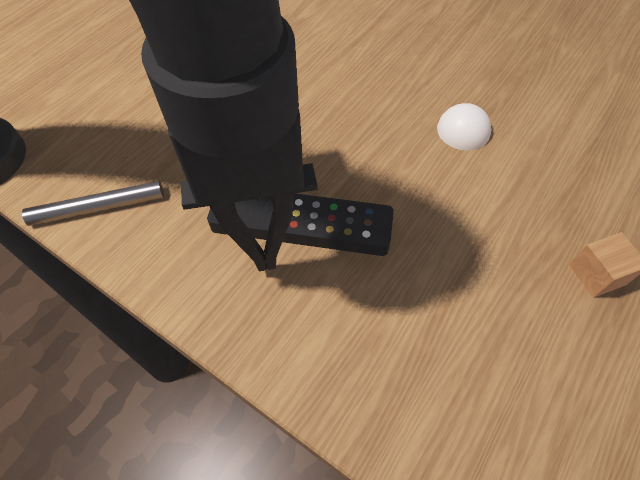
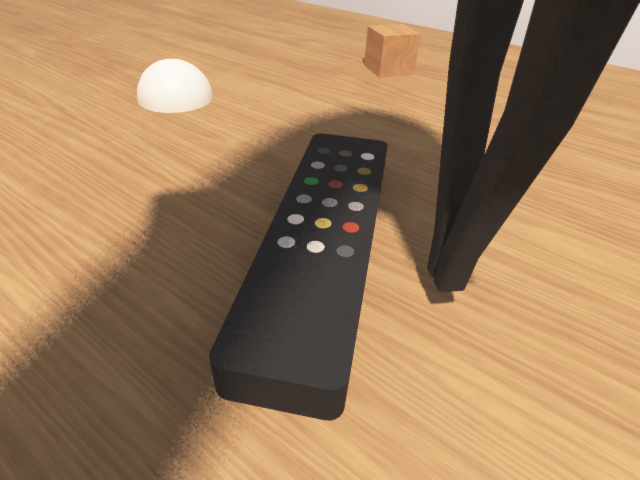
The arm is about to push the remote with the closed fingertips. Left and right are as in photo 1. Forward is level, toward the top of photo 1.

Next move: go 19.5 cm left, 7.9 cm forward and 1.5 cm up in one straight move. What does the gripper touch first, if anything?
Nothing
